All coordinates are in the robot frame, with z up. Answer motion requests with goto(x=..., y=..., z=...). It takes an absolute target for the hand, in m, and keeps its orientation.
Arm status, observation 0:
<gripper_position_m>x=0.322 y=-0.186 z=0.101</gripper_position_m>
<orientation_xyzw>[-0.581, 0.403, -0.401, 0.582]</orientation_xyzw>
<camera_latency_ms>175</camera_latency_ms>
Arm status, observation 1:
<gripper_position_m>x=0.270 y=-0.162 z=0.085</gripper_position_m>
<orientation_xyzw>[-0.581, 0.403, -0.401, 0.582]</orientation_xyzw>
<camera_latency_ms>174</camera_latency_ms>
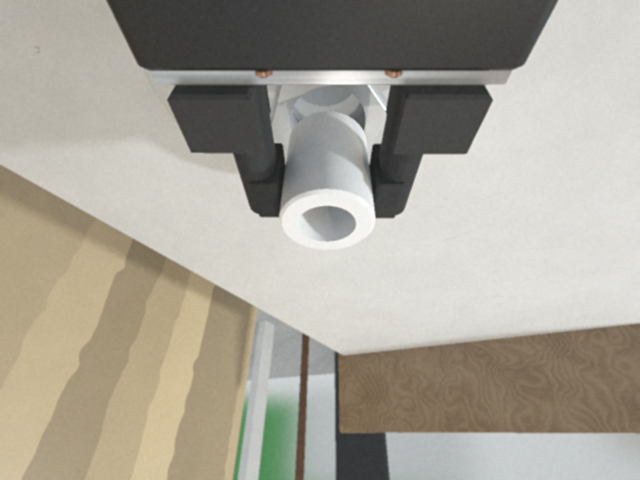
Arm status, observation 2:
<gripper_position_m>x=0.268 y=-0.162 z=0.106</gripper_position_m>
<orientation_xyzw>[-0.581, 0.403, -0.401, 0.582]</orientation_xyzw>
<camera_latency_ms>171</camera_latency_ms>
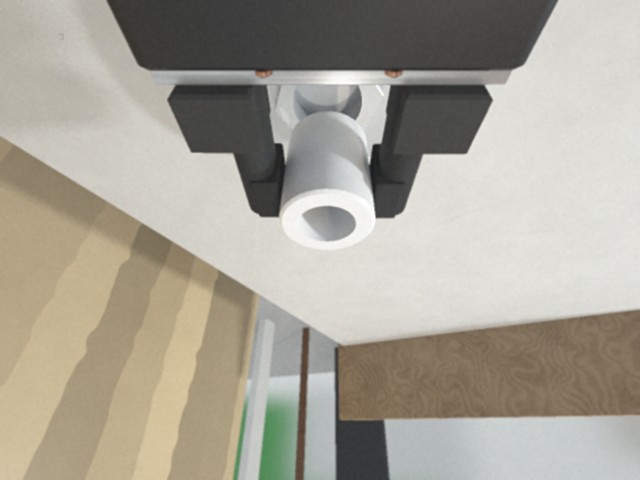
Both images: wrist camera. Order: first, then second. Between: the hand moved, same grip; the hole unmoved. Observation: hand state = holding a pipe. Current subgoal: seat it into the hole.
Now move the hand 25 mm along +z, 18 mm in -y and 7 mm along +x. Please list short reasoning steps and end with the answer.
Now at x=0.268 y=-0.162 z=0.106
Move by x=0.007 y=-0.018 z=0.025
x: 0.268 + 0.007 = 0.275
y: -0.162 - 0.018 = -0.180
z: 0.106 + 0.025 = 0.131
Answer: goto(x=0.275, y=-0.180, z=0.131)
